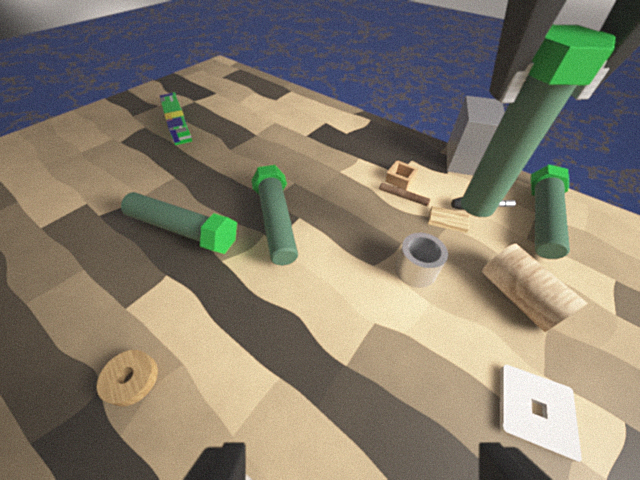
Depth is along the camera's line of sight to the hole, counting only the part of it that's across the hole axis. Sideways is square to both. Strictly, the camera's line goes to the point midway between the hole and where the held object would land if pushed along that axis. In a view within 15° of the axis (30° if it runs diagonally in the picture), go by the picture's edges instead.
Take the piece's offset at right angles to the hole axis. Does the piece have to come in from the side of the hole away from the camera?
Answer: Yes
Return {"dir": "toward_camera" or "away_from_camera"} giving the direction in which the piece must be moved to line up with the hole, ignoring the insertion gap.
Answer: {"dir": "toward_camera"}
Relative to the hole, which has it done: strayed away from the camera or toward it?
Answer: away
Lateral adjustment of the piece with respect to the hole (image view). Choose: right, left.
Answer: Left
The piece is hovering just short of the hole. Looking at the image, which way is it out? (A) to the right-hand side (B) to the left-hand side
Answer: A
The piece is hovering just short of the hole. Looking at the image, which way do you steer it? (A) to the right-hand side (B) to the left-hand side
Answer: B
